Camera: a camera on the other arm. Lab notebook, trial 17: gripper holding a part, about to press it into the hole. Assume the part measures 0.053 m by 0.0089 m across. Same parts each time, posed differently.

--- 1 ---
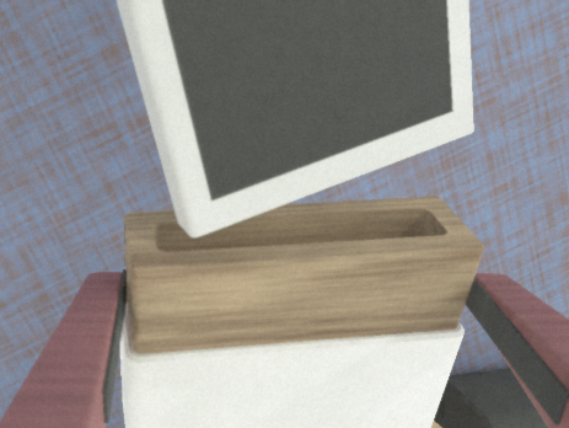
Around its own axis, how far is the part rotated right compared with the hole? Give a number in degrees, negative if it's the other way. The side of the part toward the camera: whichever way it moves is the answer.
+11

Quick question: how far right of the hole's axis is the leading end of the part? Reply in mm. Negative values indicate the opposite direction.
+3.1

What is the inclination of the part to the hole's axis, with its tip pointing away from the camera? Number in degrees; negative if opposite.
-3

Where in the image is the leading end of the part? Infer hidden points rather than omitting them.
[326, 176]

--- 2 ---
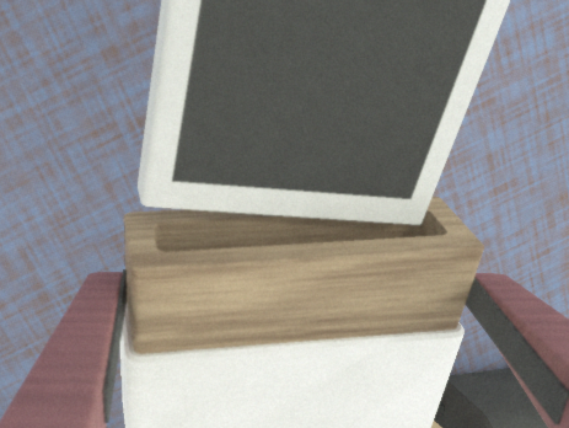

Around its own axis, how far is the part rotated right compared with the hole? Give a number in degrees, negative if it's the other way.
0

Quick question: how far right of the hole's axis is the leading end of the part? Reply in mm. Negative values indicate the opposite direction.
-3.9

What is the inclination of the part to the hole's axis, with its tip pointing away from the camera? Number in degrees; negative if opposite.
-4

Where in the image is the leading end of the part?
[282, 204]

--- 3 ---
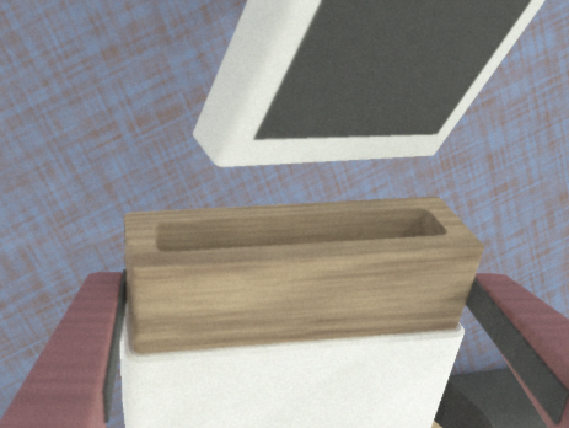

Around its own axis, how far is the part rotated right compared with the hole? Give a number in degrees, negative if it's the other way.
+22

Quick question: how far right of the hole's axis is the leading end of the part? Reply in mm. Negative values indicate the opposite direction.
+2.1

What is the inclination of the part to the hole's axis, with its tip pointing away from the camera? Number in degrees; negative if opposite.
+5

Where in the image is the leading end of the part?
[325, 144]

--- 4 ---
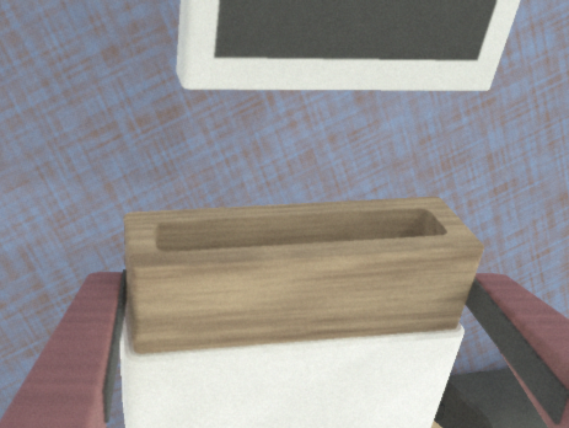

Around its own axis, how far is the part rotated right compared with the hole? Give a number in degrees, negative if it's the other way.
0

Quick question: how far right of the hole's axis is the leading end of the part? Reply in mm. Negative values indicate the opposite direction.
+1.9

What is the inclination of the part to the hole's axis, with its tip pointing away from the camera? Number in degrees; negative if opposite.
+1

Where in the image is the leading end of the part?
[334, 79]

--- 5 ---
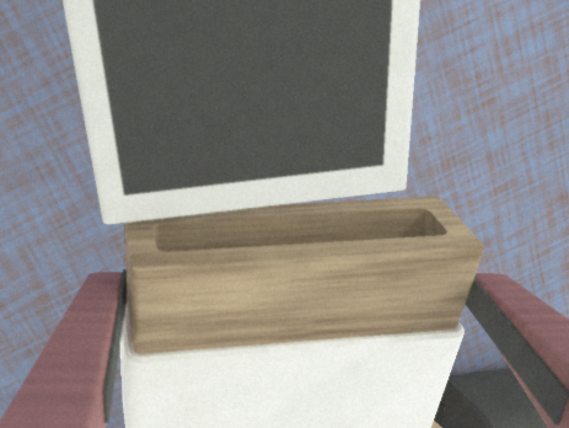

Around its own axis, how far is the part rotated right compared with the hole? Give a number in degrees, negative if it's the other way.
-6

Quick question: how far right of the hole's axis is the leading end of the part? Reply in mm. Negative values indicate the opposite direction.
-9.4

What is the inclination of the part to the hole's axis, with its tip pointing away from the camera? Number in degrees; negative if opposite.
-3

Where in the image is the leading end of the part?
[251, 197]

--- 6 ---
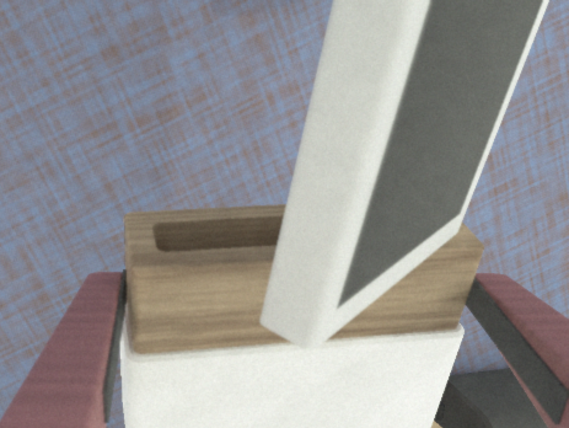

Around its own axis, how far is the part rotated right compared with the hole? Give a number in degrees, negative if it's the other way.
+41

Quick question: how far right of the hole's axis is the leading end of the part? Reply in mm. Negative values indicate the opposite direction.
+13.2

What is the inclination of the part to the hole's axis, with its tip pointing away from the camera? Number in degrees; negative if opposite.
-4

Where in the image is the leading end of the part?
[372, 270]

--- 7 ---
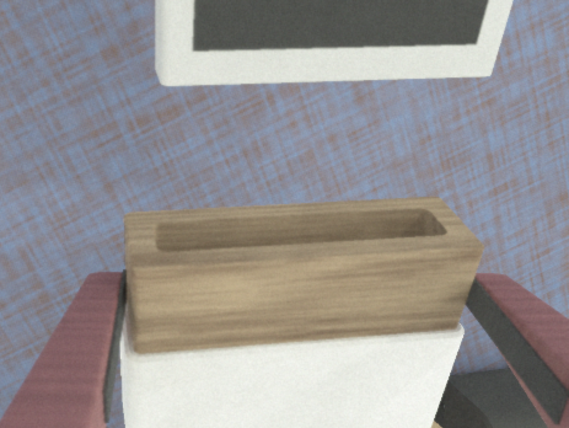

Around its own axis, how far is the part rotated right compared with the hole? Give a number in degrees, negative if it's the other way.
0

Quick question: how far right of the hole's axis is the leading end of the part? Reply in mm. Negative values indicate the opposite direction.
0.0

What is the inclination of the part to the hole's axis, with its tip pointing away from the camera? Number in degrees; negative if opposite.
0

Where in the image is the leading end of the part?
[323, 71]

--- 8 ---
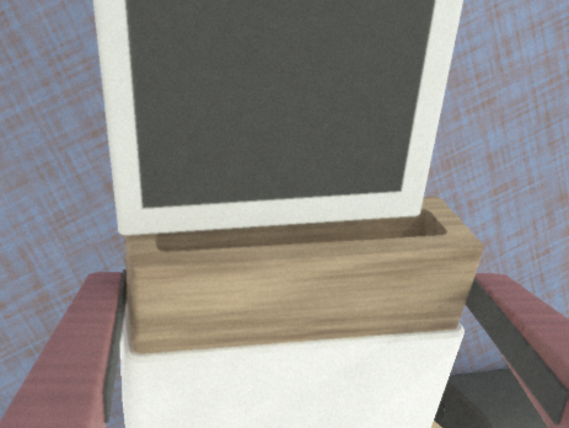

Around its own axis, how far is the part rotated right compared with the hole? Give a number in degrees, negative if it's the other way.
-5

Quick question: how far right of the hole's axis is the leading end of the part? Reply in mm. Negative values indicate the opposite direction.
-6.3

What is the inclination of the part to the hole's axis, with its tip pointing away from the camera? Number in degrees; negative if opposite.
+2

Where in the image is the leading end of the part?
[266, 212]
